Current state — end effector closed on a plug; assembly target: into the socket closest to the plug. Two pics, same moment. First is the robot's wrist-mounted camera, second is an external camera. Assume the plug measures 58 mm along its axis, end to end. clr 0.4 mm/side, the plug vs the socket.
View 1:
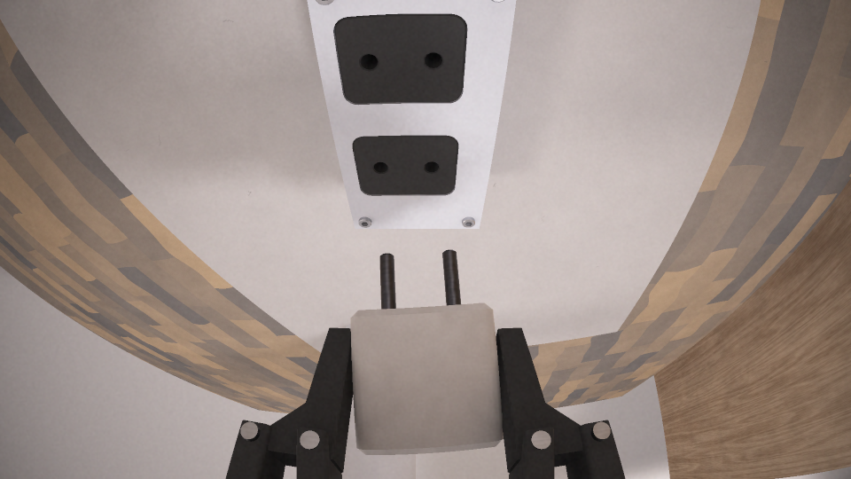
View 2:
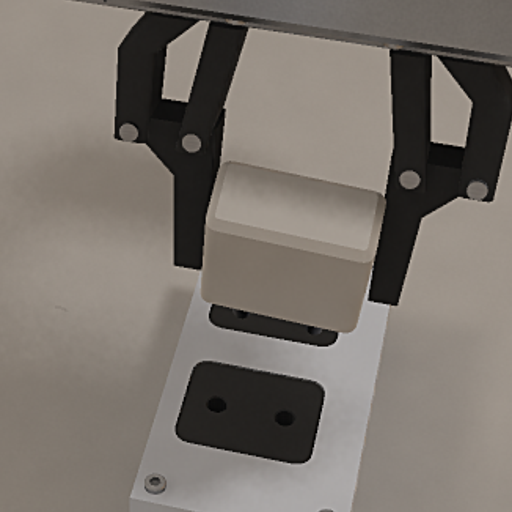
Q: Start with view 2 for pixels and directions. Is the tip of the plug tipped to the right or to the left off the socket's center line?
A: left

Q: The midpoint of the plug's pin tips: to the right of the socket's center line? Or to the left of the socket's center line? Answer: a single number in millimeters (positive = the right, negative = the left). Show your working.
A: Tip at [277, 320], socket at [250, 410]
Gap along the axis ≈ 38.0 mm
Pushed straight in, it lands at [268, 414]
Its miss has a component of 17.8 px to the right
Scale that way ≈ 3.66 px/mm
Offset = 17.8 / 3.66 = 4.9 mm
Answer: 4.9

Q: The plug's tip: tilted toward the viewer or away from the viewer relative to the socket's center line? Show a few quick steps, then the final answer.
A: Tip at [277, 320]
50 mm back along its center line: [293, 222]
If it were straight, that would be at [291, 175]
The difference has a component of 40.7 px toward the viewer
At about 2.9 px/mm, that's 40.7 / 2.9 = 14.0 mm
Its tail end leans asin(14.0 / 50) = 16° that way, so its tip points away from the viewer
Answer: away

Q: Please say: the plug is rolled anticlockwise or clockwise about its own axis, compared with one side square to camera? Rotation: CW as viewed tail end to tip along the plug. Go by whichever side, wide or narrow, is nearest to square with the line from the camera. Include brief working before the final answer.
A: Across its tip, its midline runs from [233, 310] to [321, 330]
Square to the camera, that would run from [233, 312] to [322, 327]
So it's rolled about 3° clockwise
Answer: clockwise
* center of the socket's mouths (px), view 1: [406, 167]
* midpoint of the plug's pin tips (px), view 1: [418, 253]
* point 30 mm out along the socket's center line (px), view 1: [402, 231]
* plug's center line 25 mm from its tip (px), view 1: [423, 336]
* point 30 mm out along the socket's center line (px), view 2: [257, 337]
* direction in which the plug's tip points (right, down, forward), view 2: [0.02, 0.49, 0.87]
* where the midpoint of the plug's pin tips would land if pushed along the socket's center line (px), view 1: [419, 168]

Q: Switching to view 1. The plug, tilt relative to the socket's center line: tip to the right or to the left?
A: left

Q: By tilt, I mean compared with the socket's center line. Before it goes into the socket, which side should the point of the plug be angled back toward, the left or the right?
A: It should be angled back toward the right.
